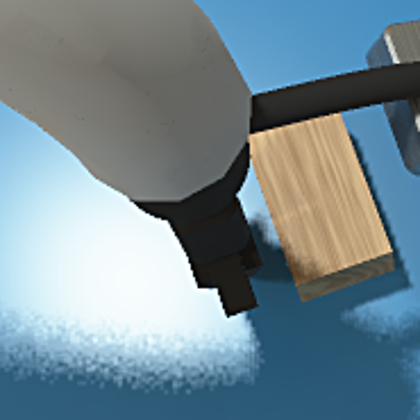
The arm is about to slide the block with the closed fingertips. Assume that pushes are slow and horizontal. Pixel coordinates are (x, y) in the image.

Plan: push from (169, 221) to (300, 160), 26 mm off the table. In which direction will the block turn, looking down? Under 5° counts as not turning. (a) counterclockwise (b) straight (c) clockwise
c
